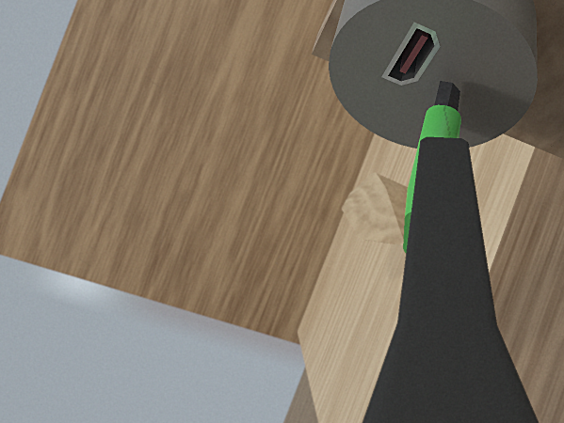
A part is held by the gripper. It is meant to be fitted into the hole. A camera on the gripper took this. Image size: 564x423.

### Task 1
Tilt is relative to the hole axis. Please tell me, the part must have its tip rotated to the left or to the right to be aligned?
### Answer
To the left.
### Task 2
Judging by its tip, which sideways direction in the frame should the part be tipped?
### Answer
Left
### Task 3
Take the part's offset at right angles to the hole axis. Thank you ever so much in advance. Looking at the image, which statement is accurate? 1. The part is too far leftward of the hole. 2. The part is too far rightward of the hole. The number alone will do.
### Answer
2
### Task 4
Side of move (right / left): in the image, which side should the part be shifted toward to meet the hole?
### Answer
Left
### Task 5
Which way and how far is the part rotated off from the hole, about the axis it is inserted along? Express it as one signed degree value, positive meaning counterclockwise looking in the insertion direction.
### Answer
+22.6°
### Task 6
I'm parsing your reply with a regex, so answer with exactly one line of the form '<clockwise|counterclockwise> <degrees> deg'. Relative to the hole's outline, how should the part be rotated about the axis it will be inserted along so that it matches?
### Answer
clockwise 22.6 deg
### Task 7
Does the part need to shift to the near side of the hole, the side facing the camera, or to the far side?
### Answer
near
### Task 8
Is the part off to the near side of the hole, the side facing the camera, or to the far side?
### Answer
far
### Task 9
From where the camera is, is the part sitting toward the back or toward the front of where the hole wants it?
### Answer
back
